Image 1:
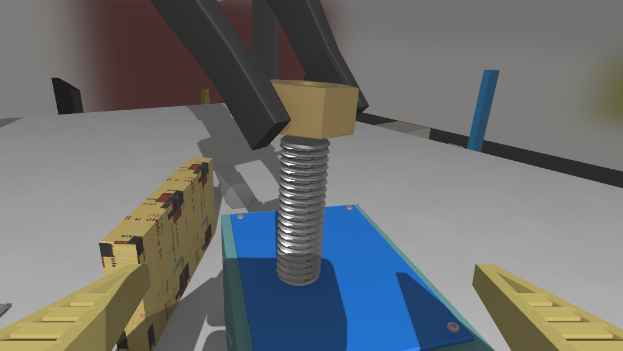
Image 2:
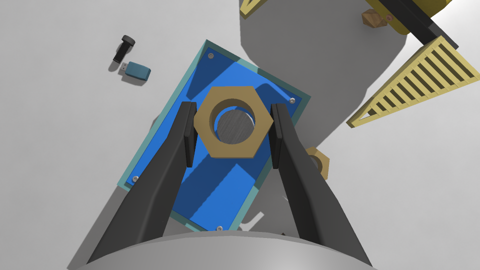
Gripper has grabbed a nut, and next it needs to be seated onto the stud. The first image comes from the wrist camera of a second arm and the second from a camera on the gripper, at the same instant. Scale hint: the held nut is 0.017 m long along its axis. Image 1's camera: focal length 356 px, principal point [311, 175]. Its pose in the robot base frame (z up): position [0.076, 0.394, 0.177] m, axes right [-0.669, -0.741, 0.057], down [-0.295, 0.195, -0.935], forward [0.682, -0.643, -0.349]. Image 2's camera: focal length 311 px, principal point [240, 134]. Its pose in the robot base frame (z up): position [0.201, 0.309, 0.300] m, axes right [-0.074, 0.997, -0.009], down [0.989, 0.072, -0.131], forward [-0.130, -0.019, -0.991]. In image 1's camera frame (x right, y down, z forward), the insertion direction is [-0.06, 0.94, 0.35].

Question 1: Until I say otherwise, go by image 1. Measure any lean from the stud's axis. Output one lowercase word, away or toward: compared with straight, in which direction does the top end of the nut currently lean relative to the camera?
away
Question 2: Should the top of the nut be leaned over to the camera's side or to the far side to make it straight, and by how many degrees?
To the camera's side, 2 degrees.
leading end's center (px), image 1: [306, 128]
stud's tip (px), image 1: [305, 139]
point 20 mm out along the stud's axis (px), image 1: [308, 86]
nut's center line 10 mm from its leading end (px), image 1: [308, 102]
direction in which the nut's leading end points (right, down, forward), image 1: [-0.07, 0.95, 0.31]
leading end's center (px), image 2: [234, 126]
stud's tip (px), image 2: [235, 127]
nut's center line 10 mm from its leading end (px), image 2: [233, 123]
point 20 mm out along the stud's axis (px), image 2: [234, 120]
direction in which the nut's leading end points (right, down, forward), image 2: [0.05, 0.11, 0.99]
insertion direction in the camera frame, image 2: [0.01, 0.13, 0.99]
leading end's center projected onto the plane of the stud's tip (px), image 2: [234, 127]
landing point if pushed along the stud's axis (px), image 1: [305, 139]
